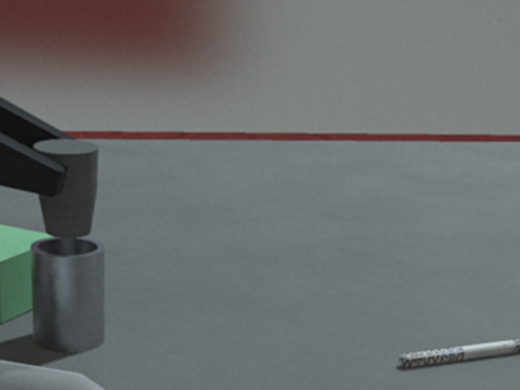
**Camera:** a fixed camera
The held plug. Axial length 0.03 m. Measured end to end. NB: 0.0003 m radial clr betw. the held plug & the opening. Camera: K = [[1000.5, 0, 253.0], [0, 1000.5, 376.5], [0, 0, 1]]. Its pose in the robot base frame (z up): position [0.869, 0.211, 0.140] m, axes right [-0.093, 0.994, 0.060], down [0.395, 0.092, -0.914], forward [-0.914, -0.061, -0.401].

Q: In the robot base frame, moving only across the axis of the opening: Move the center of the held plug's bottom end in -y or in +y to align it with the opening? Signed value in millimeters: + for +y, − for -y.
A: -0.2

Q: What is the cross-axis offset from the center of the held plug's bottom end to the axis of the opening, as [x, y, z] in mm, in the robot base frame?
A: [0.2, -0.2, 0.0]

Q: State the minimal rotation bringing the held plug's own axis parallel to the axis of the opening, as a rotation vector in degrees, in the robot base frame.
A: [0, -2, 0]

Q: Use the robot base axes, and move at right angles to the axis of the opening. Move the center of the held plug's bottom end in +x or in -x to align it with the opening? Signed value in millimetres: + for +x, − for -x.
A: 0.2

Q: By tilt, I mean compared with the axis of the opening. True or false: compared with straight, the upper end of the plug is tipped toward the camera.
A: True

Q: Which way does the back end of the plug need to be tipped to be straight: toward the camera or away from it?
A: The back end needs to be tipped away from the camera.
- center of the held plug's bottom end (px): (68, 231)
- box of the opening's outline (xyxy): [37, 238, 97, 255]
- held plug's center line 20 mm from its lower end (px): (67, 175)
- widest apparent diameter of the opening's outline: 60 px
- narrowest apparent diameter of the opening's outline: 17 px
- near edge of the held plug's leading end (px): (68, 238)
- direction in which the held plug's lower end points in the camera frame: [-0.06, 0.90, 0.43]
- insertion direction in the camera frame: [-0.06, 0.91, 0.40]
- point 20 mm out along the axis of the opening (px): (67, 190)
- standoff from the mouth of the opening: 5.4 mm
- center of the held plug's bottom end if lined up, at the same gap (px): (67, 231)
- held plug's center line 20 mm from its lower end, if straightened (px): (67, 175)
